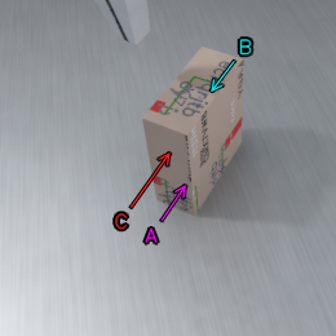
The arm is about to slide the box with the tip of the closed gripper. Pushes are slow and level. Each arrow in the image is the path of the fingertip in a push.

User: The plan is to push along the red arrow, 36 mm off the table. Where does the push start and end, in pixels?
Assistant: From (131, 207) to (169, 153)

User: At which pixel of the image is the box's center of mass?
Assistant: (198, 132)

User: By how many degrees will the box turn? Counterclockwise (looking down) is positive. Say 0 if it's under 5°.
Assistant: -13
